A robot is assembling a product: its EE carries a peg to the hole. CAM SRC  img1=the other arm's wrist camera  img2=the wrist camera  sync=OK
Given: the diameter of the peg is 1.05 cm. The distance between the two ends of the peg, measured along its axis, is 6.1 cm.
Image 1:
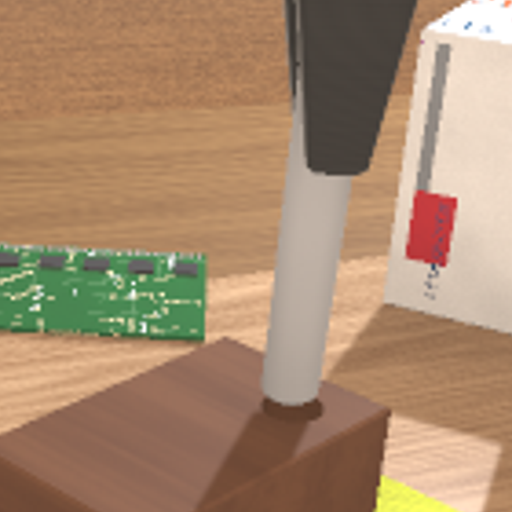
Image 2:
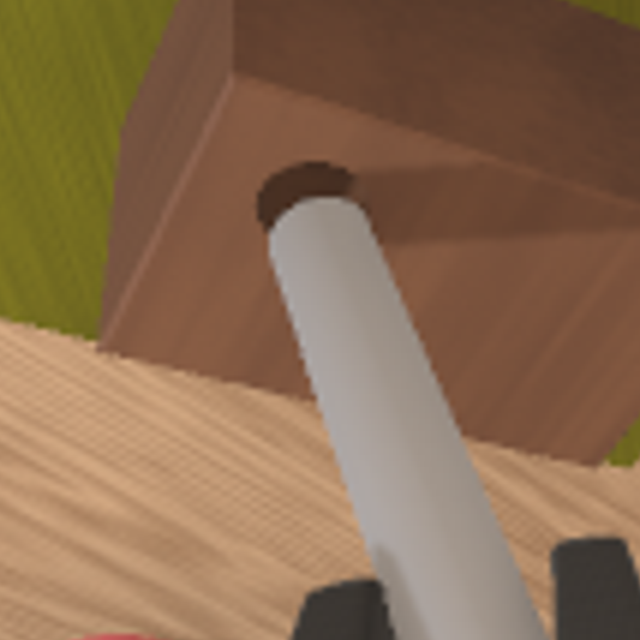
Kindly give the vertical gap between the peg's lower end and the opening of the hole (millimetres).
3.6 mm
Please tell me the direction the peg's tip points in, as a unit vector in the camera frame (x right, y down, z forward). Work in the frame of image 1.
[-0.04, 0.67, 0.74]
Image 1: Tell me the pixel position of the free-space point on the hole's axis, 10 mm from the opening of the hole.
[297, 357]
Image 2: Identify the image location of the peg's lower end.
[317, 234]
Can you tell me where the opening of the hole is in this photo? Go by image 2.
[312, 205]
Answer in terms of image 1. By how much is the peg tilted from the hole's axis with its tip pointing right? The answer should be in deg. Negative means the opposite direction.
-1
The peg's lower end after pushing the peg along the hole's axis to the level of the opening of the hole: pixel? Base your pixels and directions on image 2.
[315, 211]
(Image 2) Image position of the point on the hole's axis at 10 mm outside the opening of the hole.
[316, 271]
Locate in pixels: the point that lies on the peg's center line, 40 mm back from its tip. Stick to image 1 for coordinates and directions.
[316, 193]
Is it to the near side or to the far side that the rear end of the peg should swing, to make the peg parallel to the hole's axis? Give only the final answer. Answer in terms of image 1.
far side
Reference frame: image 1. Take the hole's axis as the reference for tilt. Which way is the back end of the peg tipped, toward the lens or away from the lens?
Toward the lens
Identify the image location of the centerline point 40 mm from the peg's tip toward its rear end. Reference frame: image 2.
[430, 530]
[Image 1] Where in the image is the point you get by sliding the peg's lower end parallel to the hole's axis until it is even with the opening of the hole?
[287, 406]
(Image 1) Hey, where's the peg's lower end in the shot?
[289, 389]
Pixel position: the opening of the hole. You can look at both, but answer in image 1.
[292, 407]
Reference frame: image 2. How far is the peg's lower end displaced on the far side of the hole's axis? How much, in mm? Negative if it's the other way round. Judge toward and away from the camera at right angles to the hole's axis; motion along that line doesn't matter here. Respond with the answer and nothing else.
0.8
